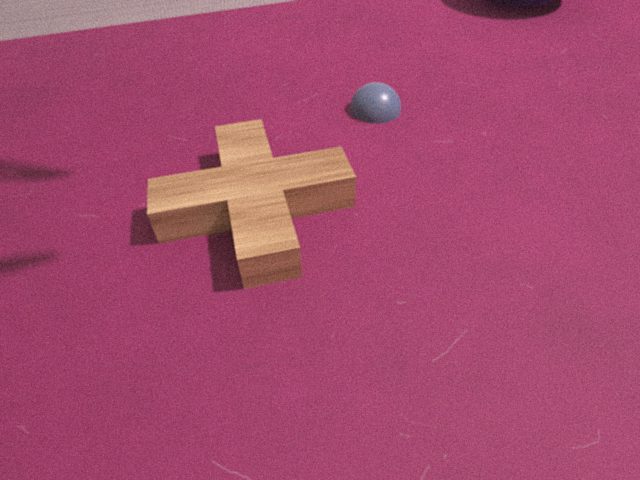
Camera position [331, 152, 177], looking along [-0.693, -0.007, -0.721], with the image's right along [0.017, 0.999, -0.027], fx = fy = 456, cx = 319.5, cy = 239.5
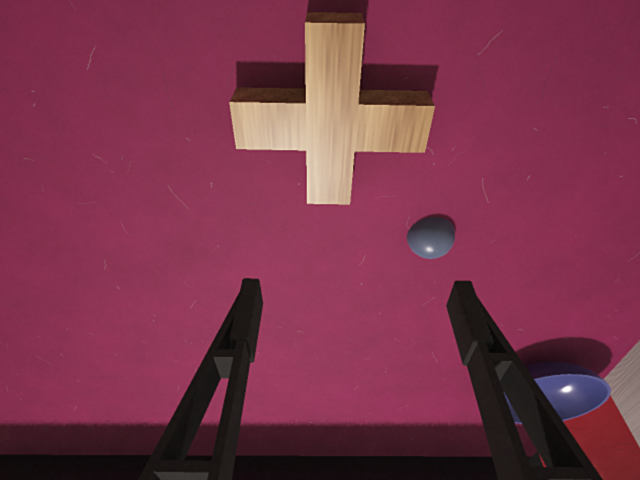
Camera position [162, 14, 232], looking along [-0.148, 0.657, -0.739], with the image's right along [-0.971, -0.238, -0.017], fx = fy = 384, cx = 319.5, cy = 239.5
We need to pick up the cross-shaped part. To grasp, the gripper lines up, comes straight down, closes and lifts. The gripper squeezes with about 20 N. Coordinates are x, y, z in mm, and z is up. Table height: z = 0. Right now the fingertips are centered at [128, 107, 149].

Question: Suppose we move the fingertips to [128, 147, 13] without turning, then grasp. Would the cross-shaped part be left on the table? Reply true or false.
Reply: false
